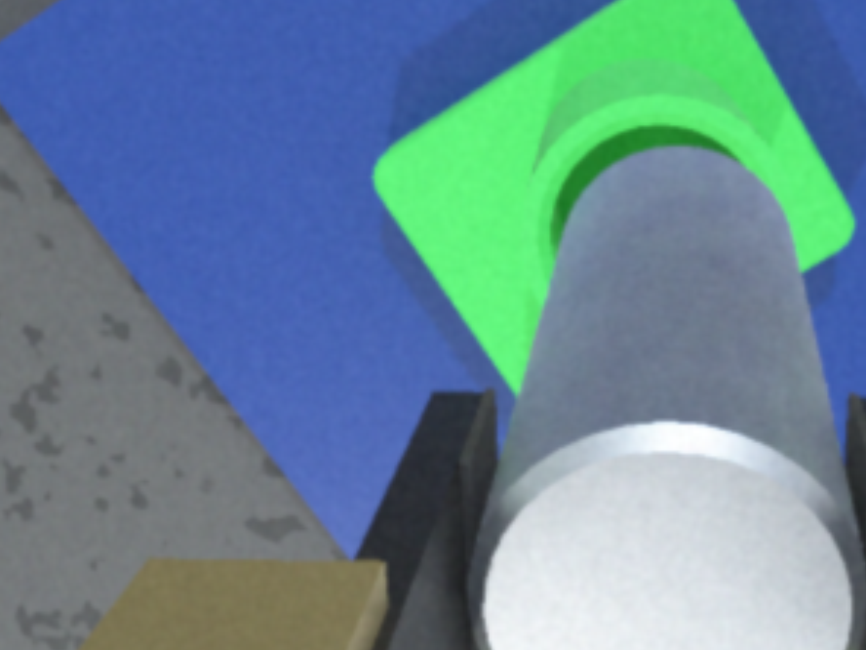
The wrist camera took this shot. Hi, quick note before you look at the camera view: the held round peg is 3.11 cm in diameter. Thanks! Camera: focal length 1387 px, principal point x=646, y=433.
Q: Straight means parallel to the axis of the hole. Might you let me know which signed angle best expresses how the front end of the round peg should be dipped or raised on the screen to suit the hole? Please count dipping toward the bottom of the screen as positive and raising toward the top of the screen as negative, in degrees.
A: +5°
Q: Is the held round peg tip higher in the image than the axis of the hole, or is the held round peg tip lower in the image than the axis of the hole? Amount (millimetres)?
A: higher, 4.9 mm
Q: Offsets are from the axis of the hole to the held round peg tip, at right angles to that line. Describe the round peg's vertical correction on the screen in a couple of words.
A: Move it down
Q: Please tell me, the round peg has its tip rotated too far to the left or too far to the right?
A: Too far to the right.
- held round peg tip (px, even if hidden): x=677, y=259
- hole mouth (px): x=659, y=237
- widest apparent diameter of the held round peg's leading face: 210 px
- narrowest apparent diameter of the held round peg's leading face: 200 px
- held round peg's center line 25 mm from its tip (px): x=675, y=326
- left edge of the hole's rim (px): x=549, y=238
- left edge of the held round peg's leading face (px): x=572, y=257
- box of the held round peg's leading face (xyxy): [573, 155, 782, 356]
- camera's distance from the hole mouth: 22.2 cm
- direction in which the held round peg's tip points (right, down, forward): [0.03, -0.43, 0.90]
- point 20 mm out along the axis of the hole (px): x=665, y=267
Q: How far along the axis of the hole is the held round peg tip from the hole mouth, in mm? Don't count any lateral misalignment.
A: Unclear when looking along the axis: about 29 to 53 mm. A look from the side would help.
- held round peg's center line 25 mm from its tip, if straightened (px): x=689, y=308
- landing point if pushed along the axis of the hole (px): x=665, y=207
